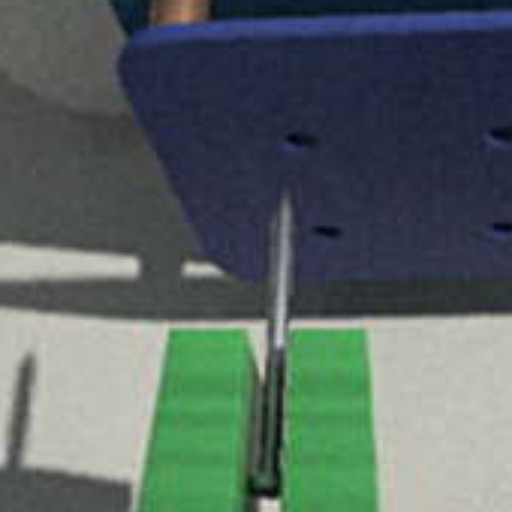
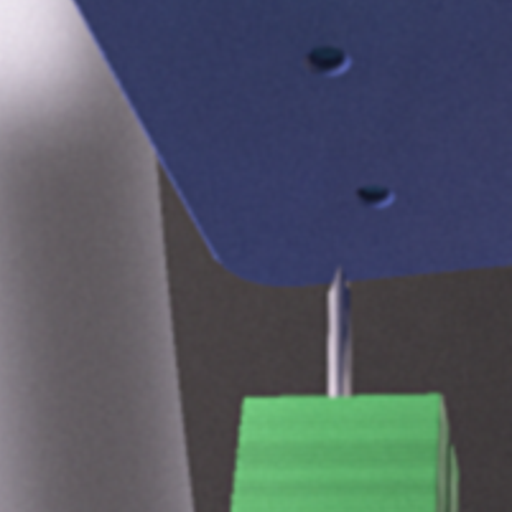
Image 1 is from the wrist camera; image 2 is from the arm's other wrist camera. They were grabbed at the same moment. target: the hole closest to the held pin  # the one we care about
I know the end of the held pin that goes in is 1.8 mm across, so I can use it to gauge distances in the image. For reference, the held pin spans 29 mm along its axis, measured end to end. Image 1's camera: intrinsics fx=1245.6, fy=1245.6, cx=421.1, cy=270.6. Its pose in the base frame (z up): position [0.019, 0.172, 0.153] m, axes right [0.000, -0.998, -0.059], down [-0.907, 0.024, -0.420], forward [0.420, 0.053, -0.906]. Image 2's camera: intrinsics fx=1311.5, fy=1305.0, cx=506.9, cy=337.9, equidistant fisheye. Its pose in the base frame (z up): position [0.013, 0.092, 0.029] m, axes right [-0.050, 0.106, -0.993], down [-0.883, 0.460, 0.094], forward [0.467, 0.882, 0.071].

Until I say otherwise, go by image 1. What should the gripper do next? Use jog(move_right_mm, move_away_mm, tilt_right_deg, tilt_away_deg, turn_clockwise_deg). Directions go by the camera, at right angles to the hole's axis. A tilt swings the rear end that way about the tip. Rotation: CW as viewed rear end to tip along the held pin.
jog(1.2, 3.0, 0, 0, 0)
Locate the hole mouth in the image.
[300, 142]
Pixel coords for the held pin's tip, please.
[285, 189]
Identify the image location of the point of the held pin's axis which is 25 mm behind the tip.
[271, 449]
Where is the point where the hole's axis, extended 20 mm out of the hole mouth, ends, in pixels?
[291, 332]
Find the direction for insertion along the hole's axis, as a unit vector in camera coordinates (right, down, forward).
[0.00, -0.91, 0.42]
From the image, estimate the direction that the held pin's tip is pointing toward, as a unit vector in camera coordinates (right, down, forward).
[0.00, -0.91, 0.42]
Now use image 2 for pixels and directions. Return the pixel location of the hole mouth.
[373, 196]
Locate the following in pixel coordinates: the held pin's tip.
[340, 267]
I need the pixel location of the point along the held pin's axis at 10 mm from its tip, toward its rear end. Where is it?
[339, 365]
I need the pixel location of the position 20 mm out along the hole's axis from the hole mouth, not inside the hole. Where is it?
[373, 391]
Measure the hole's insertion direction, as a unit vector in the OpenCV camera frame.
[-0.05, -0.88, 0.47]
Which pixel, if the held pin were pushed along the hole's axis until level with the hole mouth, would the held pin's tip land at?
[341, 204]
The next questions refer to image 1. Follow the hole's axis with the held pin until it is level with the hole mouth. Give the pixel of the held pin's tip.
[288, 125]
